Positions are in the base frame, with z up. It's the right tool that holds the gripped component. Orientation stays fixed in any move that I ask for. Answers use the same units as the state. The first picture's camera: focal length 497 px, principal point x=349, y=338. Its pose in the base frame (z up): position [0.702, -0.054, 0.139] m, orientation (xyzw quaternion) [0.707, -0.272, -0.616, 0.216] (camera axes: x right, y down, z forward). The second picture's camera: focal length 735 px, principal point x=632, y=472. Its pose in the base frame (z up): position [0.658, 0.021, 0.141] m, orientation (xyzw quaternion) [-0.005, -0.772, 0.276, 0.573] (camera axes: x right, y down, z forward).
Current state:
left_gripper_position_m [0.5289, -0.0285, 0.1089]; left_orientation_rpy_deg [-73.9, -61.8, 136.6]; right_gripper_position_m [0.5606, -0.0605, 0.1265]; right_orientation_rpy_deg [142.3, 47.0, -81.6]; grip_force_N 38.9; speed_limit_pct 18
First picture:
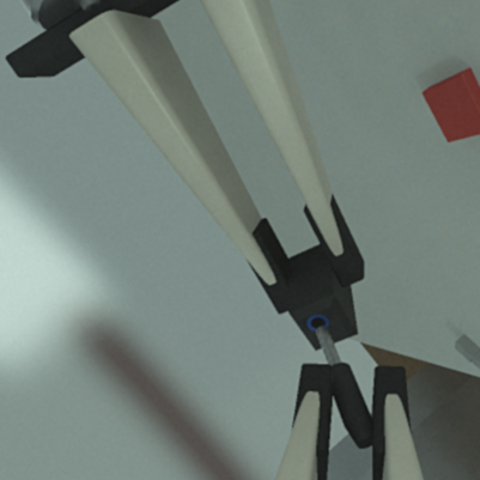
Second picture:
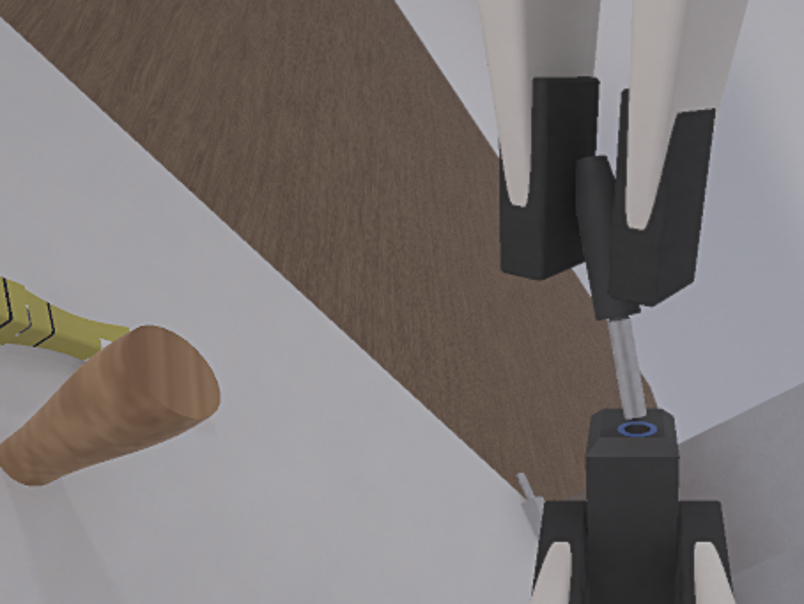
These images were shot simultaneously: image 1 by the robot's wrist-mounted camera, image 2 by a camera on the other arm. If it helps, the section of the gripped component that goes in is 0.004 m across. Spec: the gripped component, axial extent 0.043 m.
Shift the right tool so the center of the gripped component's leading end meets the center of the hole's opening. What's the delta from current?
[0.0004, 0.0021, -0.0004]
